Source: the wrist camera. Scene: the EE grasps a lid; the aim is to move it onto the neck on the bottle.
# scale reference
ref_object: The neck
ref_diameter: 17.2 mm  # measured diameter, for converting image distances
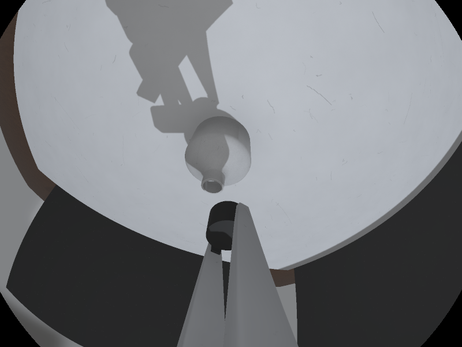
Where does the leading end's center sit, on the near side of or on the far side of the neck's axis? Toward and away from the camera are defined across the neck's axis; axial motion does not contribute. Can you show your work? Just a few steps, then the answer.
Leading end at (227, 216), neck at (212, 187)
Gap along the axis ≈ 27.3 mm
Pushed straight on, it lands at (230, 183)
Its miss has a component of 6.5 px to the near side
Scale that way ≈ 0.92 px/mm
Offset = 6.5 / 0.92 = 7.1 mm
Answer: near side
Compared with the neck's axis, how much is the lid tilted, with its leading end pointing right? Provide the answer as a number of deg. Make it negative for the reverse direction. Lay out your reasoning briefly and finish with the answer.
Leading end at (227, 216)
10 mm back along its center line: (227, 226)
If it were straight, that would be at (226, 230)
The difference has a component of 0.2 px right
At about 1.78 px/mm, that's 0.2 / 1.78 = 0.1 mm
Its back end leans asin(0.1 / 10) = 1° that way, so its leading end points left
Answer: -1
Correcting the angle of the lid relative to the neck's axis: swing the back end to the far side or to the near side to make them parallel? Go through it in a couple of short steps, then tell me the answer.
Leading end at (227, 216)
10 mm back along its center line: (227, 226)
If it were straight, that would be at (226, 230)
The difference has a component of 2.9 px to the near side
At about 0.81 px/mm, that's 2.9 / 0.81 = 3.6 mm
Its back end leans asin(3.6 / 10) = 21° that way, so its leading end points to the far side
Answer: far side
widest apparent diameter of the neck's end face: 23 px
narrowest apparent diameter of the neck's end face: 15 px
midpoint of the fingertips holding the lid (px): (227, 222)
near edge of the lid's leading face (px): (230, 200)
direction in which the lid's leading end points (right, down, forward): [0.00, -0.34, 0.94]
